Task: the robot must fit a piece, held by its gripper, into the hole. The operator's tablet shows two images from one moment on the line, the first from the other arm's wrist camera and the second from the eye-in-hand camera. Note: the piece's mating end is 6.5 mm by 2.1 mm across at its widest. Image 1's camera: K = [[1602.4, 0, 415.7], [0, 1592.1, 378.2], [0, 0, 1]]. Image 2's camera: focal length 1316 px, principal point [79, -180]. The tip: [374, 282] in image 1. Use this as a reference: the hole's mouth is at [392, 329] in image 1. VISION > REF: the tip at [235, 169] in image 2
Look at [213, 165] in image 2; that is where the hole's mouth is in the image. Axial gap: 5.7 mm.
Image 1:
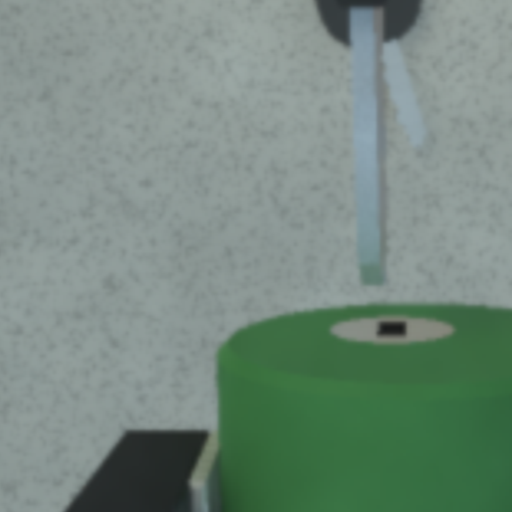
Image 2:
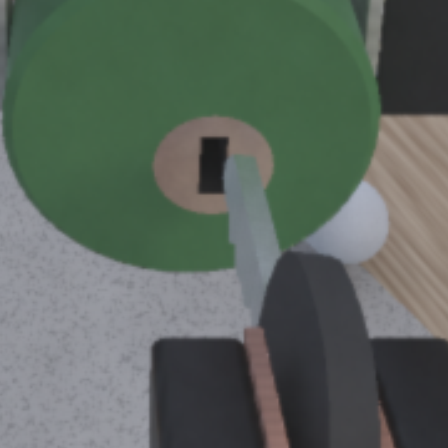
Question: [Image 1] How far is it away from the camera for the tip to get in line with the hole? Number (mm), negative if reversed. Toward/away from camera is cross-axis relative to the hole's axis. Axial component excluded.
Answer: 4
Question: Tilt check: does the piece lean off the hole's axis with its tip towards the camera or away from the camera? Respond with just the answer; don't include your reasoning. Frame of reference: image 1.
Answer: away
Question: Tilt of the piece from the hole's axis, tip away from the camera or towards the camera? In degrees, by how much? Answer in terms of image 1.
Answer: away, 9 degrees
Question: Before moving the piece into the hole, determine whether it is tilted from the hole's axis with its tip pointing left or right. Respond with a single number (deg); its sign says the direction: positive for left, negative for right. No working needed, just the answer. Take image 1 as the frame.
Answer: -1
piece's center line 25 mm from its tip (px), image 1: [367, 27]
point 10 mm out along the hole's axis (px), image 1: [391, 232]
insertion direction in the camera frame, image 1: [0.00, 0.97, 0.24]
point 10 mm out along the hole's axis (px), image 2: [221, 230]
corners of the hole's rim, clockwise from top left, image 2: [200, 136], [228, 136], [225, 193], [197, 193]
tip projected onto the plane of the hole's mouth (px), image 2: [230, 134]
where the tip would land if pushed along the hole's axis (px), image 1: [375, 338]
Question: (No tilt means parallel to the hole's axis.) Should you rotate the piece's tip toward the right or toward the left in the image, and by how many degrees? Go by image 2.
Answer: Toward the right, 2°
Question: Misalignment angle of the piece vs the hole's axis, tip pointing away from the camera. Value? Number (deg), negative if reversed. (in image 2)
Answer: 9
